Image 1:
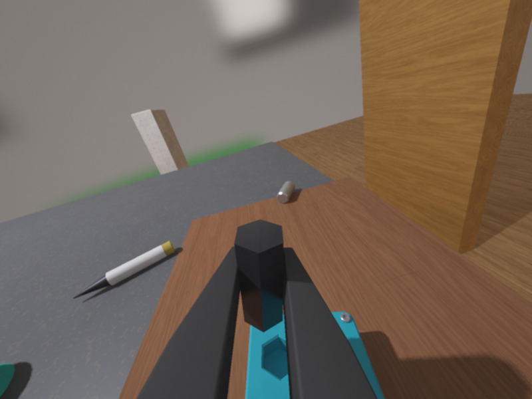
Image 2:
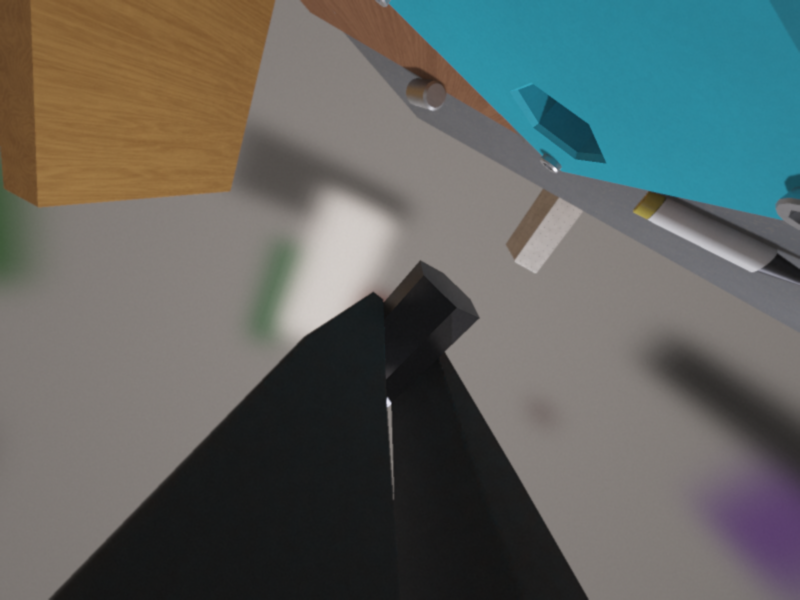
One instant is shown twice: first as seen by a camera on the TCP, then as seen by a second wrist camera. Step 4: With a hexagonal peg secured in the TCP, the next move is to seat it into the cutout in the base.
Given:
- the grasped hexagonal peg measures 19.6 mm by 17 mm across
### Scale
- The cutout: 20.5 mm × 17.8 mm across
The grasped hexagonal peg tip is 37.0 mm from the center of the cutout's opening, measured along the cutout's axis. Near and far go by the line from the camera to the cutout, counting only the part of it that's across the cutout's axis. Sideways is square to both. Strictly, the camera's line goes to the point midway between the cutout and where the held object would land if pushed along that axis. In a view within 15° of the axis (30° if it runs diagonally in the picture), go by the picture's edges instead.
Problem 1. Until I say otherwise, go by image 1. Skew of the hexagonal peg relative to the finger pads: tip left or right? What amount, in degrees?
right, 3.3 degrees
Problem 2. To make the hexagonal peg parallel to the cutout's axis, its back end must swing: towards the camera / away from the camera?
away
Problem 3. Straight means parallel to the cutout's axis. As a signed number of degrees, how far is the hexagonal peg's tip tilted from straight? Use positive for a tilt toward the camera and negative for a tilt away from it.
-1.7°
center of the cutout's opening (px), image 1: [279, 355]
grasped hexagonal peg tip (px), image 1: [263, 310]
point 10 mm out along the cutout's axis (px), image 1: [279, 344]
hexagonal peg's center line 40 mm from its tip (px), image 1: [259, 243]
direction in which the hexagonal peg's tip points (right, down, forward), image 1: [0.03, 0.88, 0.47]
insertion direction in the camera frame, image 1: [0.06, 0.89, 0.45]
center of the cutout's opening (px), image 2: [556, 126]
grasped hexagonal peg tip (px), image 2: [449, 288]
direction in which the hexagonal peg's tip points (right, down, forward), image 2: [0.63, -0.70, -0.34]
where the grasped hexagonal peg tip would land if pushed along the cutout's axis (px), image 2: [577, 149]
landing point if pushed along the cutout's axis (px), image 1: [268, 355]
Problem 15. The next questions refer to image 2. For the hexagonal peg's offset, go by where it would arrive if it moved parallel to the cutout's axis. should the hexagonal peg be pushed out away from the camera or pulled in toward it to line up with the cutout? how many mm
pulled in toward the camera, 2.5 mm
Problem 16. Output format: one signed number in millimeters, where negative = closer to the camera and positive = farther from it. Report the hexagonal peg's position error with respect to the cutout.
2.5
